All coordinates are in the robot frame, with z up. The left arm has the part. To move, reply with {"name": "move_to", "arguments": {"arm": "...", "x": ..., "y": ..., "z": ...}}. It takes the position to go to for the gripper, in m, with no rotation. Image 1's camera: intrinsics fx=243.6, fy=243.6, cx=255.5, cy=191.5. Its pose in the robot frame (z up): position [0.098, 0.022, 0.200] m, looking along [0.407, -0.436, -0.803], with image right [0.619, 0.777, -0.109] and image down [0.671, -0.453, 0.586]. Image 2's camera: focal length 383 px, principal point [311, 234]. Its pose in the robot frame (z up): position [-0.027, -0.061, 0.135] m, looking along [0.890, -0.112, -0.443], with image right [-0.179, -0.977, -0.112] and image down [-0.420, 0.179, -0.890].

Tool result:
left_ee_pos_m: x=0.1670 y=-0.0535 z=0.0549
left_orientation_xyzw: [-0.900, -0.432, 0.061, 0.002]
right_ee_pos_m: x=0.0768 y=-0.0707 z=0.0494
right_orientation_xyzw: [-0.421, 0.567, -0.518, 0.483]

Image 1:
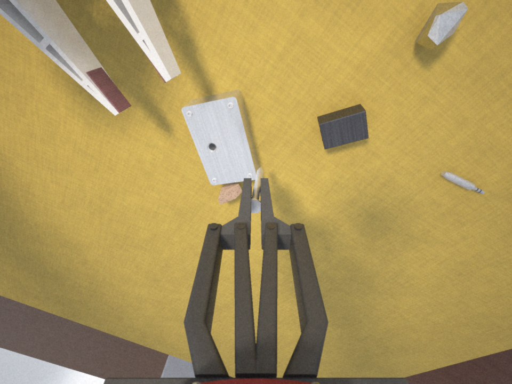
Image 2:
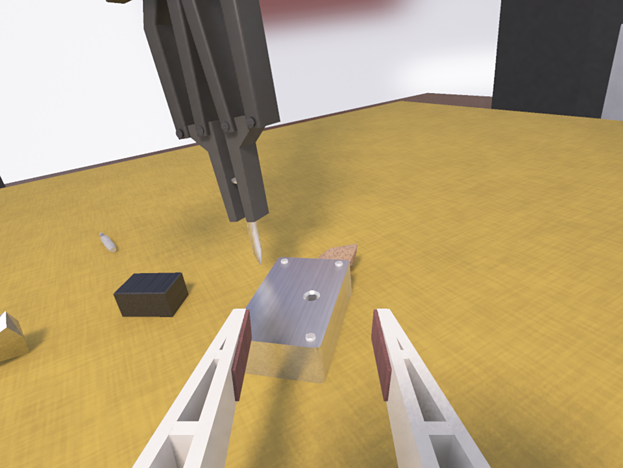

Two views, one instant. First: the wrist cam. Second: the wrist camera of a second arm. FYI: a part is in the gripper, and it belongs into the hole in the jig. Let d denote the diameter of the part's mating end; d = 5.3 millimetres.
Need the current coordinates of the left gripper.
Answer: x=0.1670 y=-0.0535 z=0.0549
